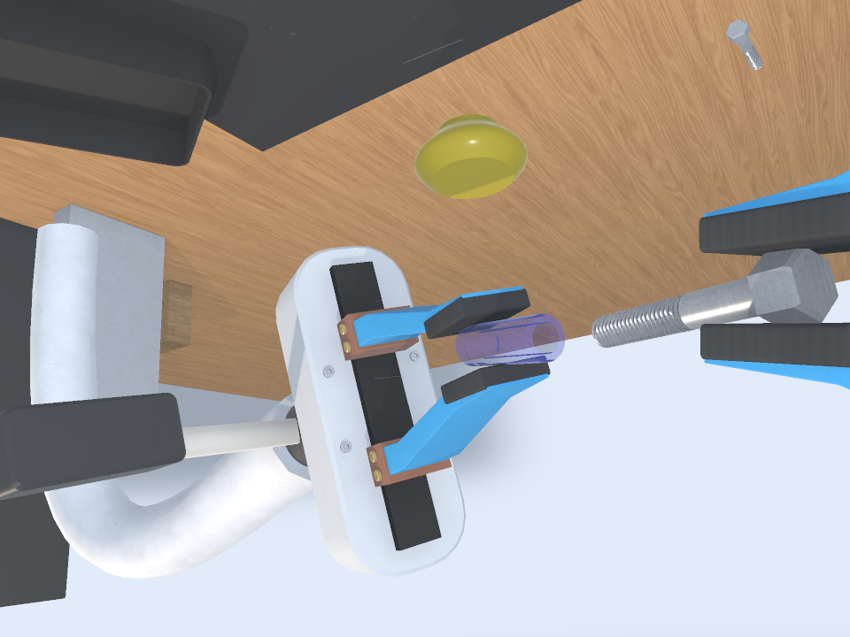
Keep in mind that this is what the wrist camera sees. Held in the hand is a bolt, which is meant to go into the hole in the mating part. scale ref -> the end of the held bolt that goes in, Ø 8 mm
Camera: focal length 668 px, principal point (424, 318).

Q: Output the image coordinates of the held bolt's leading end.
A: (603, 332)
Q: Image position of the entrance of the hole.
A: (546, 337)
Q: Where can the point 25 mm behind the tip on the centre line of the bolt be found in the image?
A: (683, 313)
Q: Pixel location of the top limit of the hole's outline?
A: (544, 321)
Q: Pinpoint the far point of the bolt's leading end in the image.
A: (615, 331)
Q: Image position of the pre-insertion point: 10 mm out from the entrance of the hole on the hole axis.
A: (568, 335)
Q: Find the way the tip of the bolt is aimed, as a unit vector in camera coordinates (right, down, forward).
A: [-0.44, 0.18, 0.88]
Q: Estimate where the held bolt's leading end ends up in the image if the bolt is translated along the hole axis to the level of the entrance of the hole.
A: (534, 339)
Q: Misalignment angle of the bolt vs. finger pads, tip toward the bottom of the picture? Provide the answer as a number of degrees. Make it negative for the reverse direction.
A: 10.0
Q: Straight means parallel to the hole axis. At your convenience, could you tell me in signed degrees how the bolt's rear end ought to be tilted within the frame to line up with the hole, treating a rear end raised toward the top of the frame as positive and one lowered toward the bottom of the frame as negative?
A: -5.1°
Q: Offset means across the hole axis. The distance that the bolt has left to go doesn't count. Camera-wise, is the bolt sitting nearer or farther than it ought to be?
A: nearer
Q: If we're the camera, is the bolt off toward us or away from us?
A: toward us
